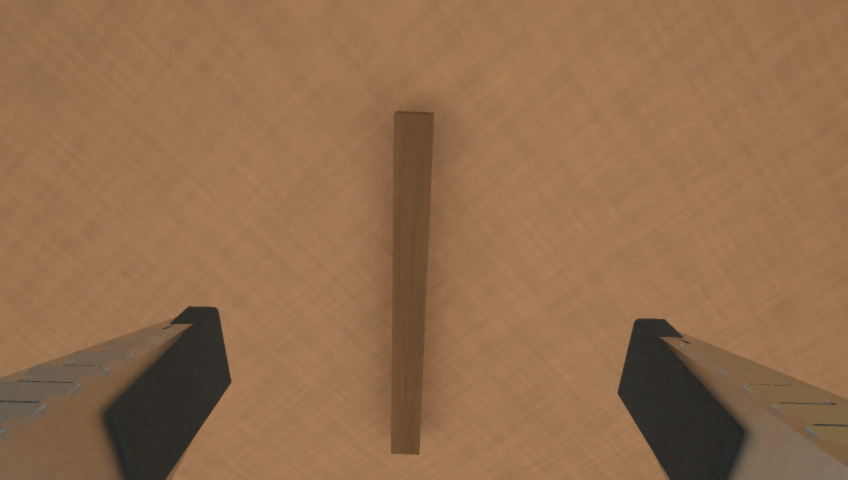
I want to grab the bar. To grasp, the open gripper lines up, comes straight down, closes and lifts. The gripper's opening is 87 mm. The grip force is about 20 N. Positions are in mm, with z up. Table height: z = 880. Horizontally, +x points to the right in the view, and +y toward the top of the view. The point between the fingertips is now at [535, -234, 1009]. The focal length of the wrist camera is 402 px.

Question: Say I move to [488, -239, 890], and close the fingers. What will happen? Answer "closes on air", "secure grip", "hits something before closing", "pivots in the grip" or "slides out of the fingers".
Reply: hits something before closing

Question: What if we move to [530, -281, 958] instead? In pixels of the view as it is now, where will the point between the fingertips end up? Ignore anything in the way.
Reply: [412, 372]

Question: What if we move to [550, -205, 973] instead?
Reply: [479, 182]

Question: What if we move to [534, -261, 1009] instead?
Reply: [418, 445]

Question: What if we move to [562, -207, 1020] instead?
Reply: [584, 257]

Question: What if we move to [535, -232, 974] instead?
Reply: [426, 274]

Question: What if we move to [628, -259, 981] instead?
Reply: [735, 366]

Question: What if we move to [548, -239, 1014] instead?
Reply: [485, 388]

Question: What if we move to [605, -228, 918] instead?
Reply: [594, 208]
